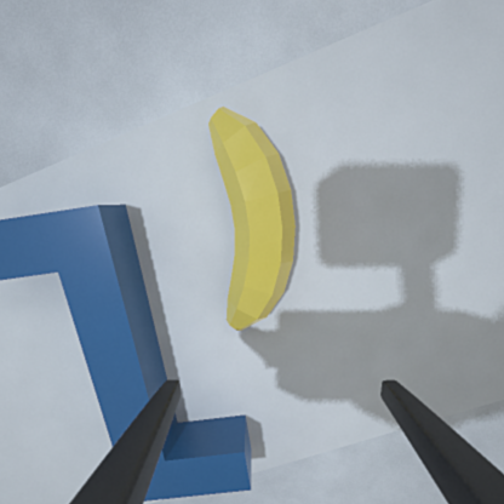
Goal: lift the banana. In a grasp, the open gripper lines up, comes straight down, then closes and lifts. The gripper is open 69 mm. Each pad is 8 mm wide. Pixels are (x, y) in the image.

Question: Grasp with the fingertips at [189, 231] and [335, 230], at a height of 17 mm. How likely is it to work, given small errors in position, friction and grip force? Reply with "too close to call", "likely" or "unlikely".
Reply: too close to call
